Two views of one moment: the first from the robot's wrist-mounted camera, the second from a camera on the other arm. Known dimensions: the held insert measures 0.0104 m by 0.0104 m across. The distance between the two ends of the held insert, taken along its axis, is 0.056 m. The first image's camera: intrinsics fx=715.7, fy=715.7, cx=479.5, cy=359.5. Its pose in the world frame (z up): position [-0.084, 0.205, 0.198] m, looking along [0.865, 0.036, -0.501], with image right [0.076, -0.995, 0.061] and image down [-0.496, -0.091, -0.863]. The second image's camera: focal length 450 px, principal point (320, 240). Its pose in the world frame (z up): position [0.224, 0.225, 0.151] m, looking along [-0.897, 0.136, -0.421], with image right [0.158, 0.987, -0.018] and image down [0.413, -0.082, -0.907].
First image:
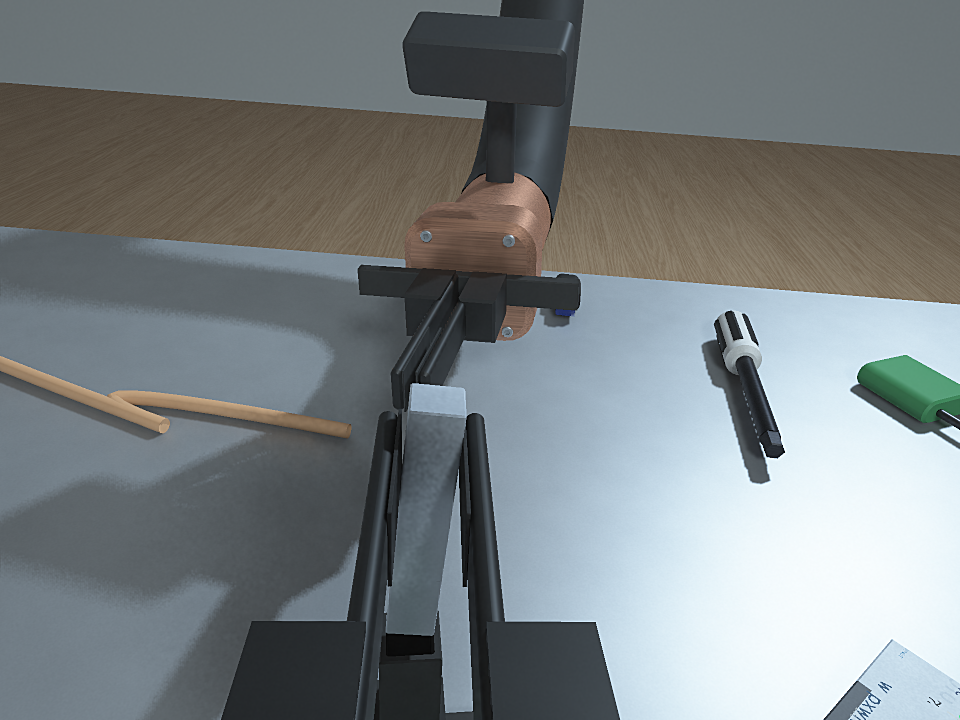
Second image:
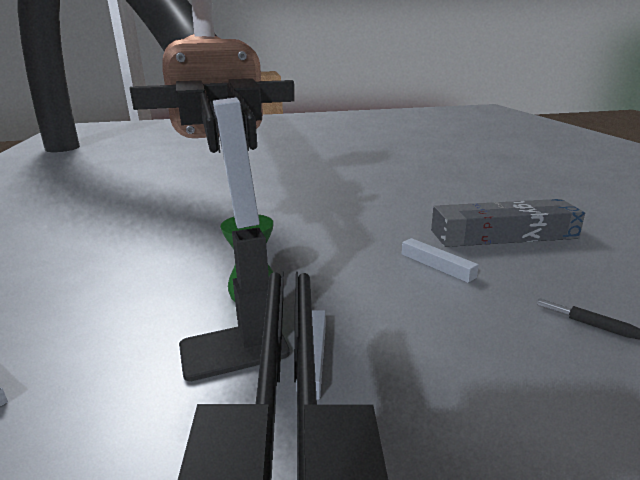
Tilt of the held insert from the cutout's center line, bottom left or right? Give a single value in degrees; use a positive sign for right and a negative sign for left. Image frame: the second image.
+4
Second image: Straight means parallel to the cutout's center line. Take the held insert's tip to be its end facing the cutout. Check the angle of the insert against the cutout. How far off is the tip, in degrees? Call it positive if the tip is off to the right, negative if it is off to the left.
+4°
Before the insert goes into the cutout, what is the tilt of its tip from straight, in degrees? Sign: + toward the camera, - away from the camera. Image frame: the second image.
-2°
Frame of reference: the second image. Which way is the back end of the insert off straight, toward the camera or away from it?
Toward the camera, by 2°.
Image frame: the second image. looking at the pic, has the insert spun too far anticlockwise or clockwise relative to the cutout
clockwise
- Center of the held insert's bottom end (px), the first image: (410, 616)
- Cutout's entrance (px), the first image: (409, 635)
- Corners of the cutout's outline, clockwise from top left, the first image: (386, 617), (432, 614), (434, 654), (386, 656)
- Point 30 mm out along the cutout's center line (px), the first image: (411, 536)
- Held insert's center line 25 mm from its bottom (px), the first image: (421, 529)
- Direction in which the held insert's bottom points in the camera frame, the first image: [-0.13, 0.88, 0.46]
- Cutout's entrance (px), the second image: (248, 234)
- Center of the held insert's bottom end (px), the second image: (247, 222)
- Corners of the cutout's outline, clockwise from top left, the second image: (235, 231), (256, 228), (261, 236), (239, 240)
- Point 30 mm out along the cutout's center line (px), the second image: (242, 173)
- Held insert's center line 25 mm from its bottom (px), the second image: (238, 172)
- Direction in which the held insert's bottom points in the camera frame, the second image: [0.08, 0.88, 0.47]
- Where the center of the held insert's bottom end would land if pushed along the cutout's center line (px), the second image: (248, 234)
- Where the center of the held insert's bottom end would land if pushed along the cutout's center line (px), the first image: (410, 635)
